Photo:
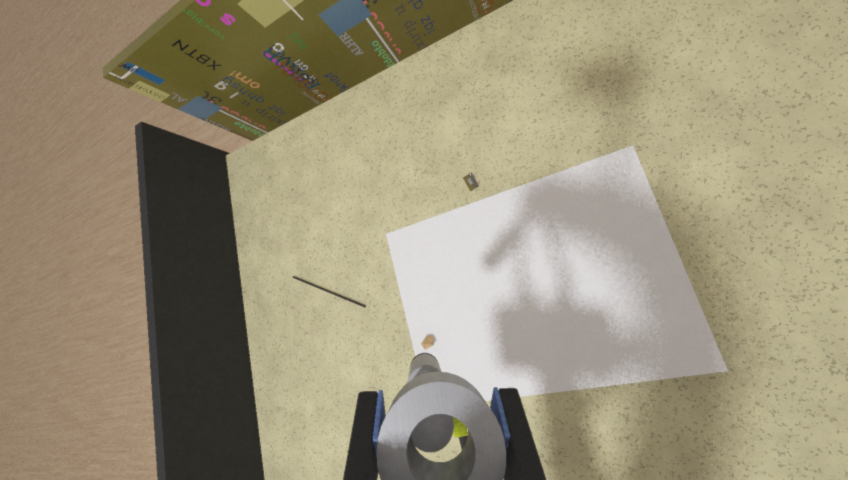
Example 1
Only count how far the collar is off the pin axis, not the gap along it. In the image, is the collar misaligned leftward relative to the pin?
No
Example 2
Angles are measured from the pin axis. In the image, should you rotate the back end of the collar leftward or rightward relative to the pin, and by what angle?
Rightward, 2.1°
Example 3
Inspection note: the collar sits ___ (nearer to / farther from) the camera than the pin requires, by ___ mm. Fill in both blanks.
Farther from, 1.3 mm
